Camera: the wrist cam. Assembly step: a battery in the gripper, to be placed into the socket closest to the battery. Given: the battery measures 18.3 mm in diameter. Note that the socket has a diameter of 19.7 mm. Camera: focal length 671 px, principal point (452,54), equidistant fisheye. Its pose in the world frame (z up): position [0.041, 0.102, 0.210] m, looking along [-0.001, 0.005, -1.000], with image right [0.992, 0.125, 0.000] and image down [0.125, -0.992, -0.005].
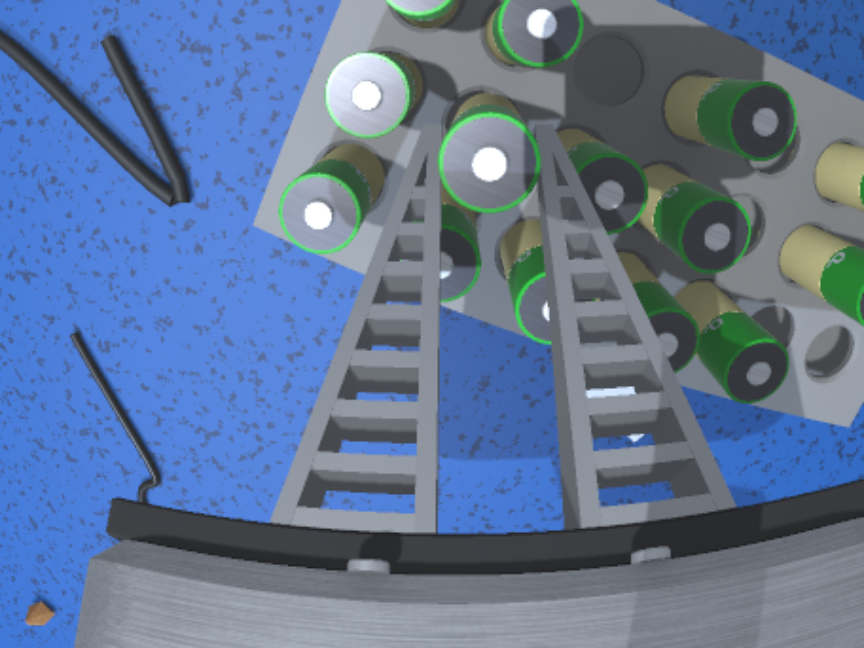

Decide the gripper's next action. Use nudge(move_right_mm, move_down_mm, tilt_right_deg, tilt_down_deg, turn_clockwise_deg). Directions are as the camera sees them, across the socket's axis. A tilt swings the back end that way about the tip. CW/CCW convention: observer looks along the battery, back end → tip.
nudge(-1.6, 0.1, 3, 0, 0)
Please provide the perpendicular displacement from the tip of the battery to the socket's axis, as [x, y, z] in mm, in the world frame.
[-1.6, -0.3, 0.0]
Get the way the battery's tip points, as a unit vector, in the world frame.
[0.04, 0.01, -1.00]
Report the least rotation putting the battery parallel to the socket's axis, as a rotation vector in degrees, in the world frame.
[0, 3, 0]
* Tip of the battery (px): (487,126)
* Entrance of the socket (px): (481,126)
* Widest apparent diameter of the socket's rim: 71 px
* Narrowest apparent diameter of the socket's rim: 70 px
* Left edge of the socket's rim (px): (445,126)
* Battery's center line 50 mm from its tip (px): (488,151)
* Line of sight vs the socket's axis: 6°
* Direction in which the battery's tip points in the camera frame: [0.05, 0.01, 1.00]
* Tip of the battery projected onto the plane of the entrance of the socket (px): (487,125)
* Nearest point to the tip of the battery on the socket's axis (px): (481,126)
